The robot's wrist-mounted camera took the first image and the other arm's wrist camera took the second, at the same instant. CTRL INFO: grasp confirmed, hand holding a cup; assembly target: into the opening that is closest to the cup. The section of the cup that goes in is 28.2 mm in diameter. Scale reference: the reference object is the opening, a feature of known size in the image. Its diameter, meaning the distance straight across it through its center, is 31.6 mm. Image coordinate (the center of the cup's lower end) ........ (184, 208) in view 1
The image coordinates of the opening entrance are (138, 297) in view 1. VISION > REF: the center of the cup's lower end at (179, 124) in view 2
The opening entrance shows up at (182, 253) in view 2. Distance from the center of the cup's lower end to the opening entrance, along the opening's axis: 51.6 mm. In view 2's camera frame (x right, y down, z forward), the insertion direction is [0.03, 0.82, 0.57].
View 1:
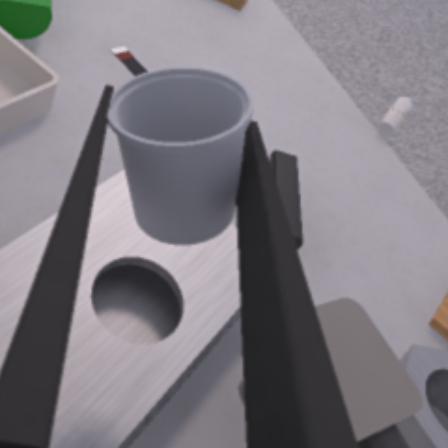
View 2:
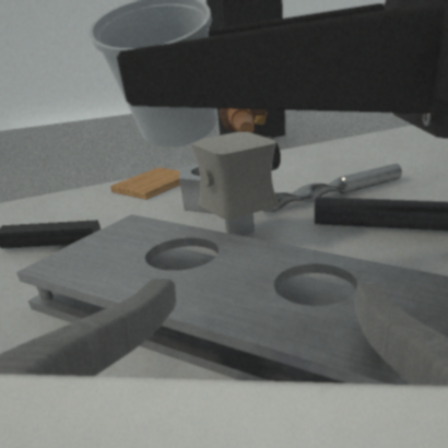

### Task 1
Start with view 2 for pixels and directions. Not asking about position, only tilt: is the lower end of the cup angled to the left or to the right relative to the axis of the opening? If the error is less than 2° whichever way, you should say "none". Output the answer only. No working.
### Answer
right
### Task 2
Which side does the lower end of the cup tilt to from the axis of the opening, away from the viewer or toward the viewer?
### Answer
away
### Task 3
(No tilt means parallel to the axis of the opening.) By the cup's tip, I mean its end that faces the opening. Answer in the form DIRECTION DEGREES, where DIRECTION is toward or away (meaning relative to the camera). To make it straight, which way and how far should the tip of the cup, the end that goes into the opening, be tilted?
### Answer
toward 19
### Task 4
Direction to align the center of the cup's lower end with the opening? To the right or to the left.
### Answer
left
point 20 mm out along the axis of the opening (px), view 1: (154, 259)
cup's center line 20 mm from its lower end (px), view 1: (181, 149)
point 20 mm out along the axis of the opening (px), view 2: (174, 208)
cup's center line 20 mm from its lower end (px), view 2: (163, 69)
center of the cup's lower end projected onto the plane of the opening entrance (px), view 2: (198, 250)
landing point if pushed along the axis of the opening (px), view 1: (138, 317)
